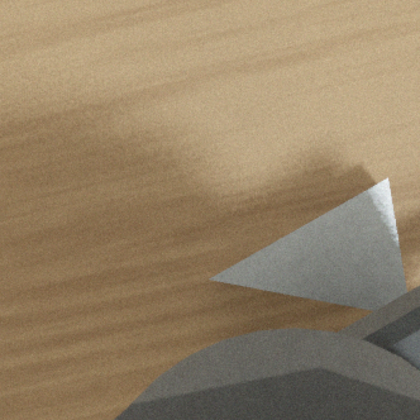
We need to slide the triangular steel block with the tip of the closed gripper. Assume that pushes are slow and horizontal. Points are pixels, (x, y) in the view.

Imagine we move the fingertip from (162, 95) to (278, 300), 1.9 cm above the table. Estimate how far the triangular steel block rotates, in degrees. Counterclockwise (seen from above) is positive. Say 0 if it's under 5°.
51
